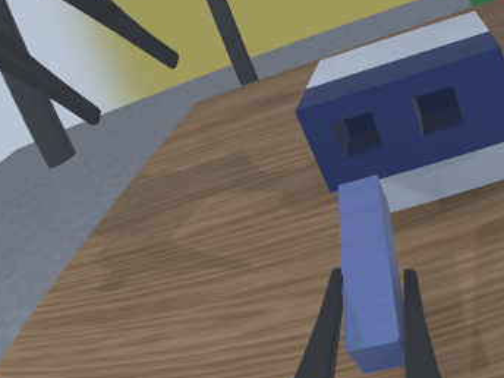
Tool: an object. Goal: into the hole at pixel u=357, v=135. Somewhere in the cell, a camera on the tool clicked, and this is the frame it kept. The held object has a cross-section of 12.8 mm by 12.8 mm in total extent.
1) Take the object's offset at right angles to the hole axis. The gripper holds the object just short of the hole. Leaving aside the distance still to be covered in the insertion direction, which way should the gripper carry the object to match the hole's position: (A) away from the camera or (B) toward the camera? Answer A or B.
B
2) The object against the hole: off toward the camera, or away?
away
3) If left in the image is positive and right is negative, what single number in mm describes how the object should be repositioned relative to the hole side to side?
+5 mm
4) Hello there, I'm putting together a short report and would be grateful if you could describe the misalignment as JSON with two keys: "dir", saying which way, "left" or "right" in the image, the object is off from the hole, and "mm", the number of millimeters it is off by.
{"dir": "right", "mm": 5}
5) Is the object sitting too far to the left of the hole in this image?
No
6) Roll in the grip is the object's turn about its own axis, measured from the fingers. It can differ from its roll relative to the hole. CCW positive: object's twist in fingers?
+16°
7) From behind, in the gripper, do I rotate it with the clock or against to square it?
with
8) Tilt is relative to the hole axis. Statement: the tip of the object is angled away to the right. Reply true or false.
false
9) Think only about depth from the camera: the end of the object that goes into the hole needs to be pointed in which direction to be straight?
Away from the camera
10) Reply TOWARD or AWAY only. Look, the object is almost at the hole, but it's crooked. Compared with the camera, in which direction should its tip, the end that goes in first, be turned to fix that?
AWAY
